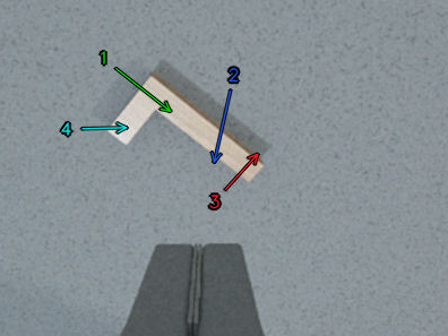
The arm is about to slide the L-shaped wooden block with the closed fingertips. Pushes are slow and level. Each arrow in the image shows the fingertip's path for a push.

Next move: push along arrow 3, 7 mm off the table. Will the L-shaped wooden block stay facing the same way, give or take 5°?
No
